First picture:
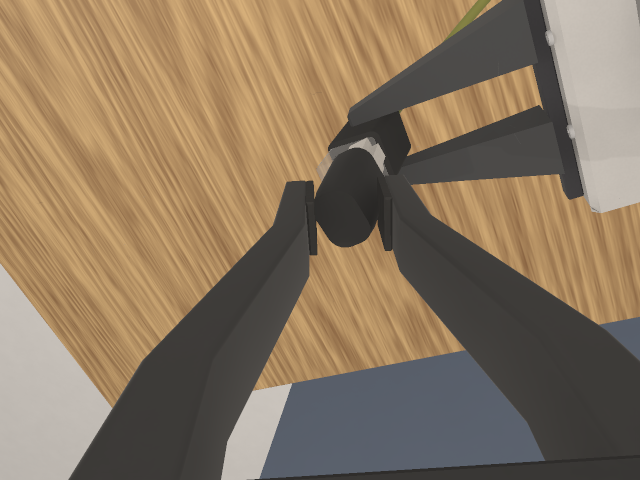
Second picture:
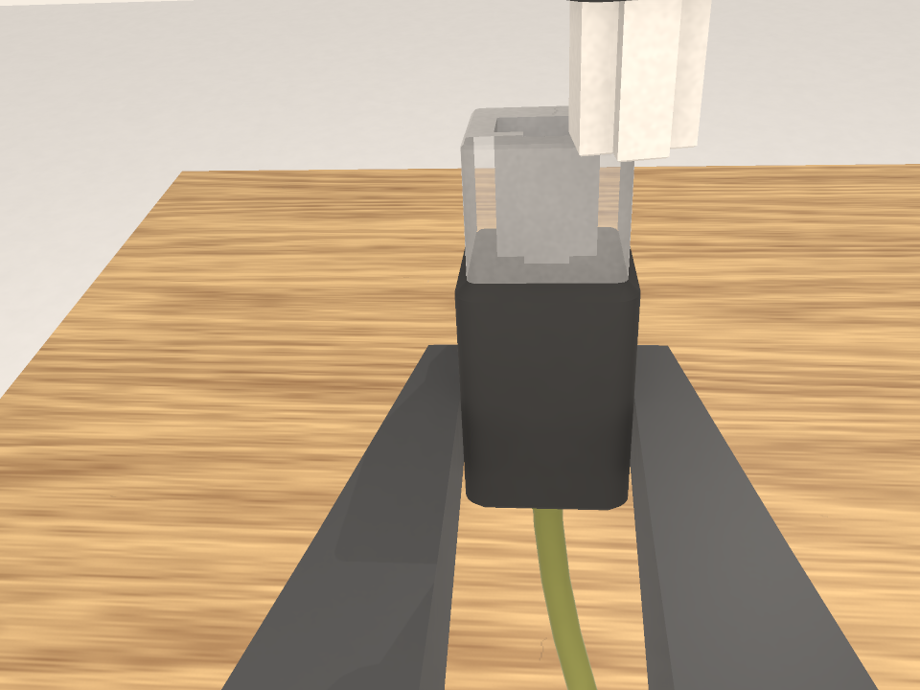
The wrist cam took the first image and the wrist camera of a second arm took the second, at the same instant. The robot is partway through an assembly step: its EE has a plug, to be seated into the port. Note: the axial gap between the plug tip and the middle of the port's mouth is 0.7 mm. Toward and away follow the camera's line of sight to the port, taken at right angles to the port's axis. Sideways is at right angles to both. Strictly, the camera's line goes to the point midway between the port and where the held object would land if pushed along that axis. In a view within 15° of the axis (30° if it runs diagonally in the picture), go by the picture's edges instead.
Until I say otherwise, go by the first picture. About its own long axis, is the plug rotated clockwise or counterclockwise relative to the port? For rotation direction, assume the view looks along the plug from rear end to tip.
counterclockwise

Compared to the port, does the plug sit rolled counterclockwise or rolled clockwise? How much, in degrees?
8° counterclockwise

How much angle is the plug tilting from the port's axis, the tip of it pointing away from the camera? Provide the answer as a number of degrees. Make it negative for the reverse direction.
+4

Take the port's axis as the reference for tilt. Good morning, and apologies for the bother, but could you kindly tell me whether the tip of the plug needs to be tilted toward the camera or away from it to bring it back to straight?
Toward

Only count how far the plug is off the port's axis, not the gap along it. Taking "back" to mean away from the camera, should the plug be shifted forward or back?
back

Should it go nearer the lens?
No

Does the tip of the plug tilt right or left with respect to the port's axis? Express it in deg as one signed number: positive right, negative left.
-4

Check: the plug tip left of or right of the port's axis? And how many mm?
0.4 mm right
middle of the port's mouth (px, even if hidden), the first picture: [347, 185]
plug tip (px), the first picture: [367, 156]
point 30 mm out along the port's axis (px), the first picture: [319, 230]
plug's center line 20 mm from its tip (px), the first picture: [356, 182]
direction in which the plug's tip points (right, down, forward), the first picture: [0.22, -0.53, 0.82]
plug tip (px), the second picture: [630, 140]
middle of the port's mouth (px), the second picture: [547, 123]
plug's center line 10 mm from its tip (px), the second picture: [636, 39]
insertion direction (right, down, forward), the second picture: [0.05, 0.88, 0.48]
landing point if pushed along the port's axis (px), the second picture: [630, 148]
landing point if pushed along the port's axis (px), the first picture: [367, 155]

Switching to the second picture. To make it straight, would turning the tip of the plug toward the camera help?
Yes

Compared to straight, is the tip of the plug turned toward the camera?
No
